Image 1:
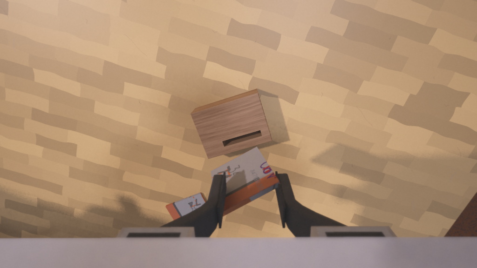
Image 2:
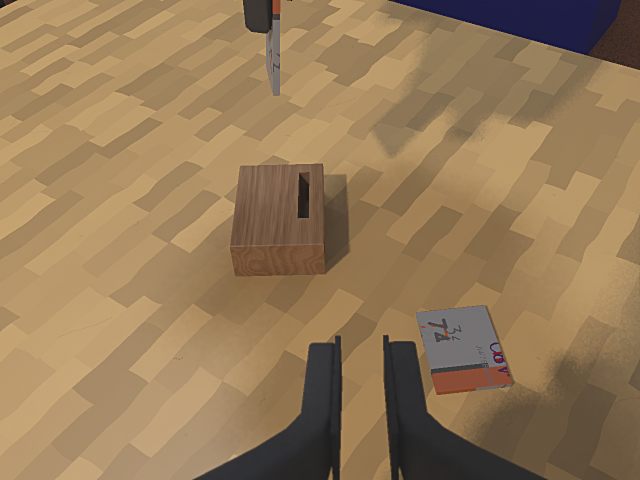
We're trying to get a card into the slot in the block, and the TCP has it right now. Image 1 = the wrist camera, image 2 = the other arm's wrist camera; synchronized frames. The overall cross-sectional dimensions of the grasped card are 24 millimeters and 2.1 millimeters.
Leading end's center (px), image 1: [234, 160]
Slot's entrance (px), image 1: [241, 138]
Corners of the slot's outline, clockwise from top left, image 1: [222, 141], [260, 130], [262, 135], [224, 146]
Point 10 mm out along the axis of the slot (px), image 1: [241, 144]
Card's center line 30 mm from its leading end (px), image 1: [248, 196]
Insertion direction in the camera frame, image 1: [0.05, -0.33, 0.94]
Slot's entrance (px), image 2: [303, 194]
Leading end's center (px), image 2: [272, 81]
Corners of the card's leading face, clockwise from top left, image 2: [266, 68], [272, 68], [279, 95], [273, 95]
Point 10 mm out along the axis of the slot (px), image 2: [302, 174]
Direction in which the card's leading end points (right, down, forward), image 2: [-0.04, 0.83, 0.56]
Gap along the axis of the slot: 49.6 mm
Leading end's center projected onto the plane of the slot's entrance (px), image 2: [283, 194]
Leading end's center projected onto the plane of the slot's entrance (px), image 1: [238, 127]
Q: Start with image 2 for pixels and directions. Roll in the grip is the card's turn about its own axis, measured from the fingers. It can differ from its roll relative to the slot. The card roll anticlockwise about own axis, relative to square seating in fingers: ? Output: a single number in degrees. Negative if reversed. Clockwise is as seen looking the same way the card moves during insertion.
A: 24
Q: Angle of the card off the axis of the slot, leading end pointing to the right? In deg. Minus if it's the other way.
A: -5
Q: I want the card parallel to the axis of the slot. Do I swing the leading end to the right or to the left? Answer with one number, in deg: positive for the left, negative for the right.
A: -5
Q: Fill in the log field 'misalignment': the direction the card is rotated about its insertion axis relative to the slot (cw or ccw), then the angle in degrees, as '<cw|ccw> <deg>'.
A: ccw 9
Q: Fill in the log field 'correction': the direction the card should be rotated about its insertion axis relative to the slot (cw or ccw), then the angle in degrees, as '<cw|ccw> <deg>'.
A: cw 9
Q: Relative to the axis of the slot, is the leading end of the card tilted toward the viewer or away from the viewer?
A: Toward
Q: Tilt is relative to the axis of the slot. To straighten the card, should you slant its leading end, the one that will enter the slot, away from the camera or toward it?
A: away
